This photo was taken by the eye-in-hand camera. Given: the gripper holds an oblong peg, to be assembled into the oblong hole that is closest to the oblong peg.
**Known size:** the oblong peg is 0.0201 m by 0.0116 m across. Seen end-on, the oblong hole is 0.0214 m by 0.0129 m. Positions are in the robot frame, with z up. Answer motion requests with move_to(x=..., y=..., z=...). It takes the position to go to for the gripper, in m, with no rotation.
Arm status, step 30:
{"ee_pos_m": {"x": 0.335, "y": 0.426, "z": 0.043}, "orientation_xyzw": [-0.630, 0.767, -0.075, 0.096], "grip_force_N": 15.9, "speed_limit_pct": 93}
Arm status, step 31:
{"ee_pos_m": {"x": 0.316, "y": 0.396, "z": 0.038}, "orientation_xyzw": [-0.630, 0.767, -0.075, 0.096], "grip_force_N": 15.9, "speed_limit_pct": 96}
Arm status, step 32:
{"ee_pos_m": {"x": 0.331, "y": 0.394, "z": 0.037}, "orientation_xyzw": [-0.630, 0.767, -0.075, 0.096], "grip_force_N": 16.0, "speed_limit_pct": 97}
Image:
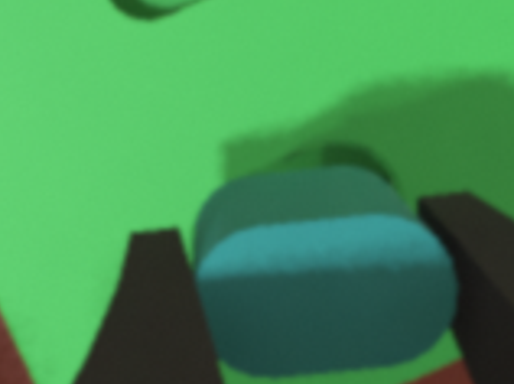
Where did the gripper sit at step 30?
{"x": 0.335, "y": 0.426, "z": 0.043}
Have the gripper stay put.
move_to(x=0.331, y=0.394, z=0.037)
